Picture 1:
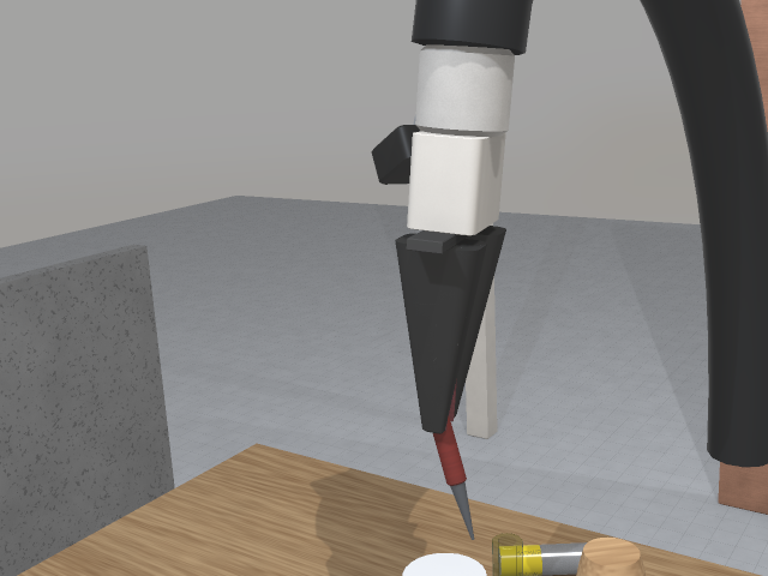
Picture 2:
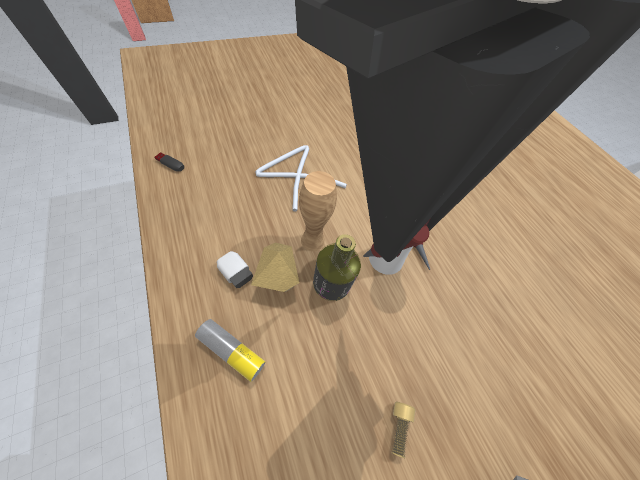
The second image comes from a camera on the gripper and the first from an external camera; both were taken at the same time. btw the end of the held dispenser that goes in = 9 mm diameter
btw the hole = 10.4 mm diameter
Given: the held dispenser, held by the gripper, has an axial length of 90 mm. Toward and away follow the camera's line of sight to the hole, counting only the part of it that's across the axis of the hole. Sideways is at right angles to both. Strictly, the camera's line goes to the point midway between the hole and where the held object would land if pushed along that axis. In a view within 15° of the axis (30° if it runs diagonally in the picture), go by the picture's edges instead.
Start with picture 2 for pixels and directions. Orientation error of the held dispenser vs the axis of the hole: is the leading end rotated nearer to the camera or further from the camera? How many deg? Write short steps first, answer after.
Leading end at [364, 256]
50 mm back along its center line: [387, 245]
If it were straight, that would be at [381, 222]
The difference has a component of 16.3 px nearer to the camera
At about 1.25 px/mm, that's 16.3 / 1.25 = 13.0 mm
Its top leans asin(13.0 / 50) = 15° that way, so its leading end points further from the camera
Answer: further, 15 degrees
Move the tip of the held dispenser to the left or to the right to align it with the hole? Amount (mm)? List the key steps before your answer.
Leading end at [364, 256], hole at [345, 242]
Gap along the axis ≈ 0.4 mm
Pushed straight in, it lands at [364, 256]
Its miss has a component of 22.1 px to the right
Scale that way ≈ 1.2 px/mm
Offset = 22.1 / 1.2 = 18.4 mm
Answer: left, 18.4 mm
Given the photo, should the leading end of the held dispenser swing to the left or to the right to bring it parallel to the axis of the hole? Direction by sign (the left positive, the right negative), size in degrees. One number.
-11
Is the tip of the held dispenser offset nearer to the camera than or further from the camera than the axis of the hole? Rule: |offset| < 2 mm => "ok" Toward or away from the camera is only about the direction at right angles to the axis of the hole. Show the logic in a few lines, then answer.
Picture 2: leading end at [364, 256], hole at [345, 242]
Picture 1: leading end at [473, 539], hole at [507, 540]
Let g be the gap along the axis, d the offset away from picture 2's camera, and s the offset to the right in picture 2
s ≈ 18.4 mm
In picture 2 it looks -5.5 mm out along the axis: 0.52 g + 0.85 d - 0.07 s = -5.5
In picture 1 it looks 0.3 mm out along the axis: 0.86 g - 0.48 d - 0.14 s = 0.3
Solving: g = 0.4 mm, d = -5.2 mm
Answer: nearer
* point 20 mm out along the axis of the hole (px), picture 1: [506, 508]
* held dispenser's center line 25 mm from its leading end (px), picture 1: [461, 496]
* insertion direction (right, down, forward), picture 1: [0.05, 0.97, 0.25]
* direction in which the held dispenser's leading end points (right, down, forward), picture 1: [0.27, 0.96, 0.01]
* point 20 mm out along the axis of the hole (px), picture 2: [350, 230]
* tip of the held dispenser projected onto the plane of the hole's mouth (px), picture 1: [473, 540]
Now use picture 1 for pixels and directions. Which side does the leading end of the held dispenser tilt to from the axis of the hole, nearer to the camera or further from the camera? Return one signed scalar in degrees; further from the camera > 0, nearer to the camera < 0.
-12
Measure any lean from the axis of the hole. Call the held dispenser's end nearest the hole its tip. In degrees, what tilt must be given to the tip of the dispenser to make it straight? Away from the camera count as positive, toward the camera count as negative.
+12°
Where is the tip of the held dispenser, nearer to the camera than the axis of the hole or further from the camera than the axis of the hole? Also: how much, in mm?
further, 0.2 mm
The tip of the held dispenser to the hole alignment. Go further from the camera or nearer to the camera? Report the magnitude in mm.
nearer, 0.2 mm
